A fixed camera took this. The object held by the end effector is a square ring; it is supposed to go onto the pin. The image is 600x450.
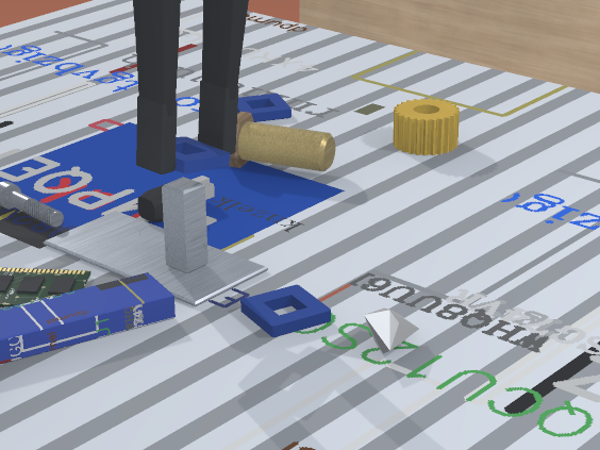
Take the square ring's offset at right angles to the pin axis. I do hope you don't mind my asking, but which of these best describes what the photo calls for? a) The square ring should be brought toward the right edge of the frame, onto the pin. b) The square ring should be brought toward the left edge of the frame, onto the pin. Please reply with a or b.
b

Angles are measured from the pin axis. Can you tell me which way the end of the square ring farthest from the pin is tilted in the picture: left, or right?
Right

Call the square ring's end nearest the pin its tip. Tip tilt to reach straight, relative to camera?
5° away from the camera.

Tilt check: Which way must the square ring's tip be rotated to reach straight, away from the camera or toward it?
The tip must be rotated 5° away from the camera.

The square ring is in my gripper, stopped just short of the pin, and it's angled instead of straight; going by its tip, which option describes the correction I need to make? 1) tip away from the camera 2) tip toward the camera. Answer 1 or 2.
1
